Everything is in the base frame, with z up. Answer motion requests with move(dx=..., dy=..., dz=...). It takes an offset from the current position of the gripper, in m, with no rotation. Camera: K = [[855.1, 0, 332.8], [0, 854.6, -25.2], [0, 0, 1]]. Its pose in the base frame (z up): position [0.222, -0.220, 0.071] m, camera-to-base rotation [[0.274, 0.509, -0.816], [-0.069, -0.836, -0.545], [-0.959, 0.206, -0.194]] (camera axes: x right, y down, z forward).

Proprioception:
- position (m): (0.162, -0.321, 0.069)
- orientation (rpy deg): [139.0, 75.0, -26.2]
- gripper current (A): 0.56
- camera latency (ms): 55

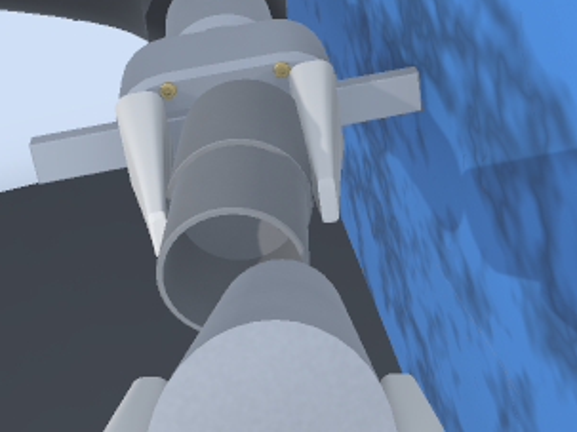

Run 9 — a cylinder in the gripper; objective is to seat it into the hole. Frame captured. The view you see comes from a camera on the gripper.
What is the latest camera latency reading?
55 ms
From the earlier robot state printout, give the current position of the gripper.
(0.162, -0.321, 0.069)
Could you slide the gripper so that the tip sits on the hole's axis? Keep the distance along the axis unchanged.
move(dx=-0.001, dy=-0.003, dz=0.011)
